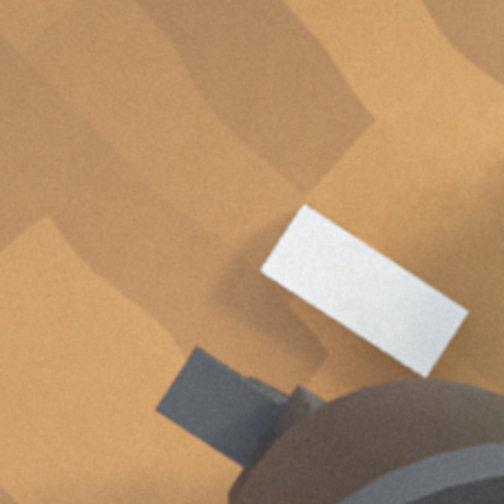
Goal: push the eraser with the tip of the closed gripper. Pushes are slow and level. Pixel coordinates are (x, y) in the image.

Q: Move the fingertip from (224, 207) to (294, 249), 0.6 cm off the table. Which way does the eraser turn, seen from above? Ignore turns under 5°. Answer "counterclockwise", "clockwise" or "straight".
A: straight
